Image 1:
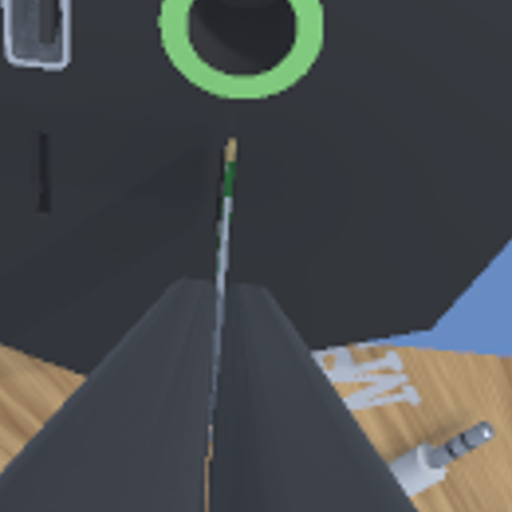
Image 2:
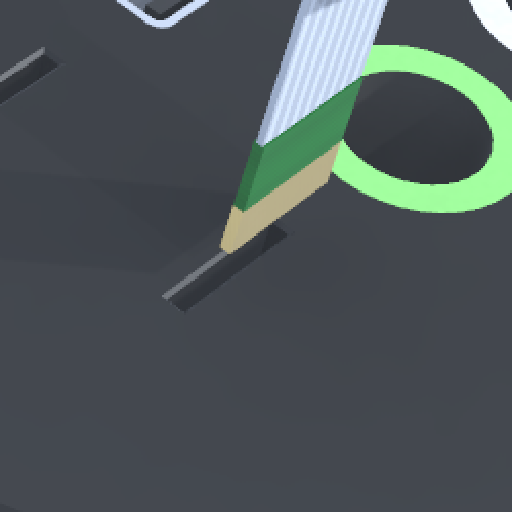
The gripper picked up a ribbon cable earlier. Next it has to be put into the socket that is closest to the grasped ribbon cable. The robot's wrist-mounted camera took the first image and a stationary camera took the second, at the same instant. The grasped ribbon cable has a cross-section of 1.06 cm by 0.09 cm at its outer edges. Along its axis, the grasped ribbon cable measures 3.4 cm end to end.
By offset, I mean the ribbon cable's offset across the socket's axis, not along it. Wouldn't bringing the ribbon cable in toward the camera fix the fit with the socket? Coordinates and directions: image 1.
No
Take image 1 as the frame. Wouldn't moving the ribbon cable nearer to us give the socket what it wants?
No
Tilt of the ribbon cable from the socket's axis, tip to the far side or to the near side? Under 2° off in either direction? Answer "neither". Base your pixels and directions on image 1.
neither
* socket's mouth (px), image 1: [224, 193]
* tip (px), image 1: [227, 179]
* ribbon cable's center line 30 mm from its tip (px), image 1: [213, 373]
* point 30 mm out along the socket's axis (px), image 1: [209, 382]
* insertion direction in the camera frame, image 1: [0.03, -0.74, 0.68]
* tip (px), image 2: [274, 214]
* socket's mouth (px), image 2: [229, 263]
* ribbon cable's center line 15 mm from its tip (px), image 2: [327, 53]
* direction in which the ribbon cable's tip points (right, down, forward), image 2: [-0.11, 0.71, 0.69]
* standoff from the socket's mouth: 2.5 mm
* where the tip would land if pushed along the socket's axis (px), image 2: [265, 239]
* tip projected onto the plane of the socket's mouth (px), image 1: [228, 166]
